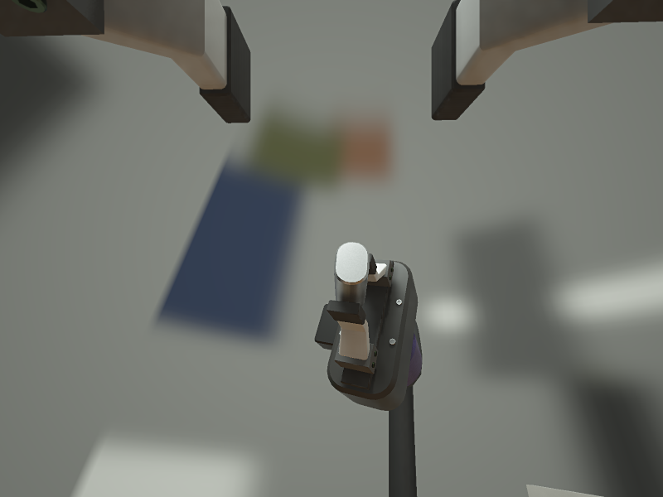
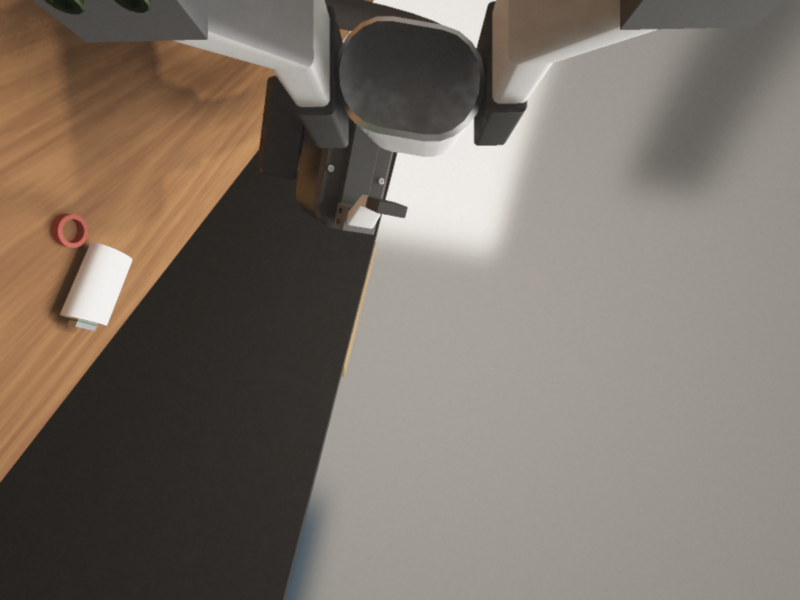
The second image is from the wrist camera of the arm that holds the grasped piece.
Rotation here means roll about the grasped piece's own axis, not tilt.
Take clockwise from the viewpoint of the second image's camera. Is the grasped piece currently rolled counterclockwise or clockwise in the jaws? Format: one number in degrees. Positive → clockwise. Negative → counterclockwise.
+10
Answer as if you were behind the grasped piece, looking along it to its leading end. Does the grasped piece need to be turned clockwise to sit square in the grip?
No
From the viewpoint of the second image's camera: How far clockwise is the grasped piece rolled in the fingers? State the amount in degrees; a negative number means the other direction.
+10
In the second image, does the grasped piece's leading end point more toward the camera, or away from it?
Away
